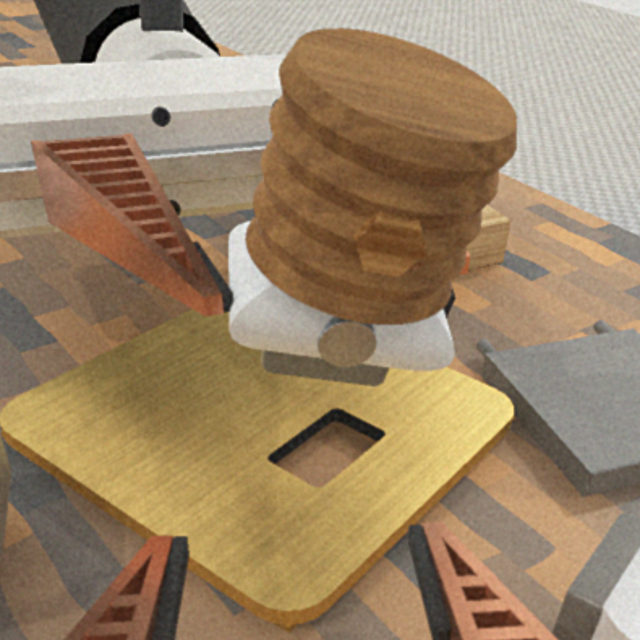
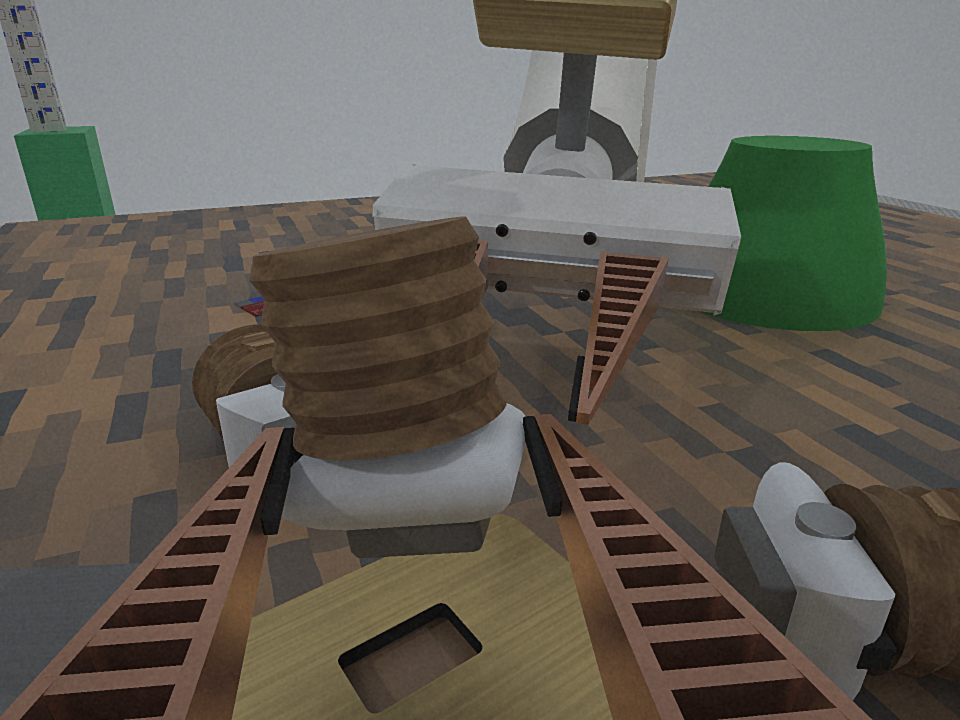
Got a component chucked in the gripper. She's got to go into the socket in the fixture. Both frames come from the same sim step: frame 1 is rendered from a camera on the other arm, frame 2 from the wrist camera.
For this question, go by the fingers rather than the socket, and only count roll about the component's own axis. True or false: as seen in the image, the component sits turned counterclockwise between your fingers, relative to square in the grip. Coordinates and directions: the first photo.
False
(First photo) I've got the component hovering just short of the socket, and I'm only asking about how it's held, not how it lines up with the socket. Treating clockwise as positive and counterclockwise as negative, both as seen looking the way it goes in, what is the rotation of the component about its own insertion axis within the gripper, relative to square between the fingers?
17°
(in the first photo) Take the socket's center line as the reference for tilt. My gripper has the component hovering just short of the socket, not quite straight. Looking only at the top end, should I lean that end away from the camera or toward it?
Away from the camera.
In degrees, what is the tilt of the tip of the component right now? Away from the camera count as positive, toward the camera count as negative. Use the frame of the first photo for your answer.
+7°
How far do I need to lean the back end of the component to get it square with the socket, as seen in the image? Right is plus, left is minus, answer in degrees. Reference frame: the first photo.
-13°
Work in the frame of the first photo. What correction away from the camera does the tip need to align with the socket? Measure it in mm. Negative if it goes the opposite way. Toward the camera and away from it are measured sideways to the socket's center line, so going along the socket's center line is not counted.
5
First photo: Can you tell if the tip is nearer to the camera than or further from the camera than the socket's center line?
Nearer
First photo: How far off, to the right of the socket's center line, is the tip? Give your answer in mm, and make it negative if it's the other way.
-3
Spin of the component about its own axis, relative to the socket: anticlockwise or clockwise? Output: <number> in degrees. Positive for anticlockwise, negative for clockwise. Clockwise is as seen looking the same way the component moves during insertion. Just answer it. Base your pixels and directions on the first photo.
-45
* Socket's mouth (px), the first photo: [328, 445]
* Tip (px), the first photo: [320, 355]
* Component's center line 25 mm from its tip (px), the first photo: [349, 266]
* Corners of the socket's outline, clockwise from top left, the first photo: [263, 458], [335, 406], [388, 433], [319, 490]
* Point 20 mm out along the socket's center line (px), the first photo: [330, 382]
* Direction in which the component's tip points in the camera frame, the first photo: [-0.29, 0.64, 0.71]
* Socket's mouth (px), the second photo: [411, 653]
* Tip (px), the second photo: [425, 533]
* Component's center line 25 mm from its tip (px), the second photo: [402, 426]
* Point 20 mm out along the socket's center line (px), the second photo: [407, 587]
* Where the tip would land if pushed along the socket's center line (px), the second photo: [429, 638]
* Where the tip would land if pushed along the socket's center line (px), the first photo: [317, 457]
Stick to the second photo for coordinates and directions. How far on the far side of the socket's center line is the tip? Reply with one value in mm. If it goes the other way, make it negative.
4
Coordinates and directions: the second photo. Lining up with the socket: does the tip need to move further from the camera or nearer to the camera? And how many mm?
4 mm nearer
